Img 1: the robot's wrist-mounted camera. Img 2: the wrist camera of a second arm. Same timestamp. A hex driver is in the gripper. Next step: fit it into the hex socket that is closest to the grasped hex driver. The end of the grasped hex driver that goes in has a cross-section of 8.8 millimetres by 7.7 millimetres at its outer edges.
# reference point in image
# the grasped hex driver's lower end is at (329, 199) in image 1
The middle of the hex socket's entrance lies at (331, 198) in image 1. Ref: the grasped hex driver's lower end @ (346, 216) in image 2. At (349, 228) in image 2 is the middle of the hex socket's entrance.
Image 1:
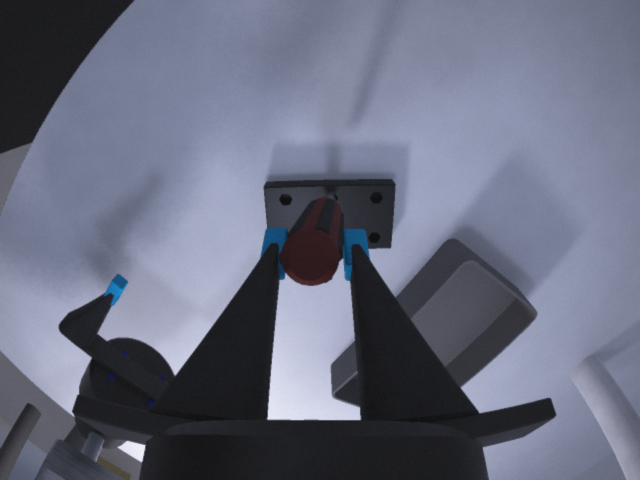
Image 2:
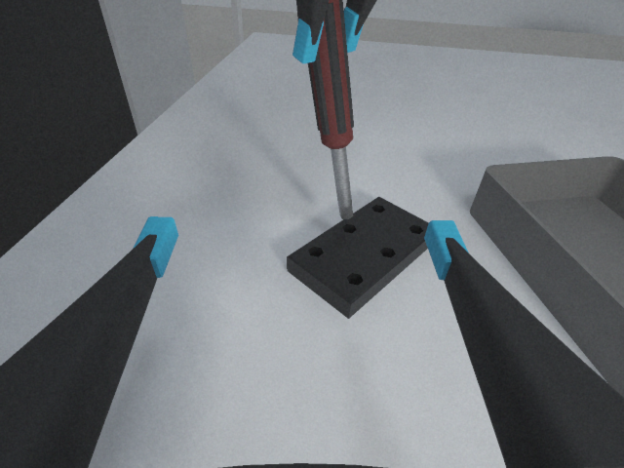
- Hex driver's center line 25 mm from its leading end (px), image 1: (327, 205)
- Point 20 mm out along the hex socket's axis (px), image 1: (332, 208)
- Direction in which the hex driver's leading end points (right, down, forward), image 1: [0.07, -0.27, 0.96]
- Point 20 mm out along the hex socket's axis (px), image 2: (352, 204)
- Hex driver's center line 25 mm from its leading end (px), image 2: (342, 182)
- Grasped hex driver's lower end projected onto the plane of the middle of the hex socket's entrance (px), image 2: (345, 227)
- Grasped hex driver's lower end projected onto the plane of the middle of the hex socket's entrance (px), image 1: (329, 195)

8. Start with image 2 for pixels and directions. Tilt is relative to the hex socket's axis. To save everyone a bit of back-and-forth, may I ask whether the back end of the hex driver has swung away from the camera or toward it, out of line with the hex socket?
Away

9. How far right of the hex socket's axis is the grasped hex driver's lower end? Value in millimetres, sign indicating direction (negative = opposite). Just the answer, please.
-3

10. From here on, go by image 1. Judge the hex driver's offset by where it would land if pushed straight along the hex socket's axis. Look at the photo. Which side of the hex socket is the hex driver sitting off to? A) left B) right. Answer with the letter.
A

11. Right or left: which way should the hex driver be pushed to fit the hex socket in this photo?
It should be pushed to the right.

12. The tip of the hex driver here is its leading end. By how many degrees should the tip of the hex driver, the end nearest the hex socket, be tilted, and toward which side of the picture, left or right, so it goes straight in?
4° to the left

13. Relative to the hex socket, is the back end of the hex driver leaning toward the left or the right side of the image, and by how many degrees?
Toward the left side, 4 degrees
